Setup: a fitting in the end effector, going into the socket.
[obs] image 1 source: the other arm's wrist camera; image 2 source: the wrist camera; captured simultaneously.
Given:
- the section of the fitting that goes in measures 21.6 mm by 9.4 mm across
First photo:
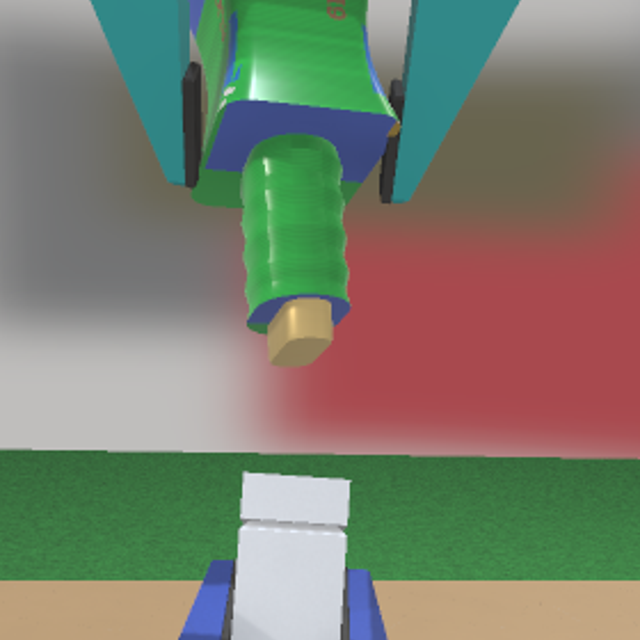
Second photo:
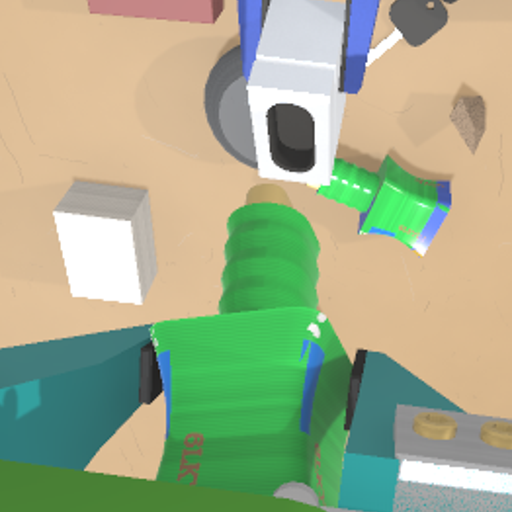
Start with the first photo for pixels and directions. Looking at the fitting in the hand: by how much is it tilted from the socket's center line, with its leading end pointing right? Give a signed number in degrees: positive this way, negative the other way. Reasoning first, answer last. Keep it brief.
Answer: Leading end at (299, 353)
50 mm back along its center line: (286, 116)
If it were straight, that would be at (316, 116)
The difference has a component of 30.1 px left
At about 4.85 px/mm, that's 30.1 / 4.85 = 6.2 mm
Its tail end leans asin(6.2 / 50) = 7° that way, so its leading end points right
Answer: 7

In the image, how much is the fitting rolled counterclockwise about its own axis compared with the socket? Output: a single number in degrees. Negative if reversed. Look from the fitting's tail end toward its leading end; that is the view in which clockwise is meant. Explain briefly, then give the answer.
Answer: Across its leading end, its midline runs from (278, 352) to (321, 353)
Matched to the socket, that would run from (277, 354) to (322, 352)
So it's rolled about 15° counterclockwise
Answer: 15

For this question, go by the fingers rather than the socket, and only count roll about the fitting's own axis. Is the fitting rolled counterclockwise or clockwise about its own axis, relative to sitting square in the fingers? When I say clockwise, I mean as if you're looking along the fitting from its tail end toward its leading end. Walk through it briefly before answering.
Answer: Across its leading end, its midline runs from (278, 352) to (321, 353)
Square in the fingers, that would run from (277, 354) to (322, 352)
So it's rolled about 15° counterclockwise
Answer: counterclockwise

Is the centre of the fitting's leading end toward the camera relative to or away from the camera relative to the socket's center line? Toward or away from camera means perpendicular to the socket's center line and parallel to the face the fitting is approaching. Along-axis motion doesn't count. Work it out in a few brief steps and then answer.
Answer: The first photo: leading end at (299, 353), socket at (296, 487)
The second photo: leading end at (276, 212), socket at (291, 139)
Let g be the gap along the axis, d the offset away from the first photo's camera, and s the offset to the right in the first photo
s ≈ -1.2 mm
In the first photo it looks 27.0 mm out along the axis: 0.99 g - 0.13 d = 27.0
In the second photo it looks 16.8 mm out along the axis: 0.74 g + 0.66 d + 0.14 s = 16.8
Solving: g = 26.7 mm, d = -4.2 mm
Answer: toward
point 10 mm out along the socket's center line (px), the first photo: (299, 438)
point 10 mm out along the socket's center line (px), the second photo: (284, 169)
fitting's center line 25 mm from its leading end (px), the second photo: (270, 303)
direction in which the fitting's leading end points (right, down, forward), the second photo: [0.00, -0.90, 0.43]
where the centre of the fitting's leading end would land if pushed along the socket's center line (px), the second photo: (295, 128)
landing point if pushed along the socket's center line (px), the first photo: (290, 484)
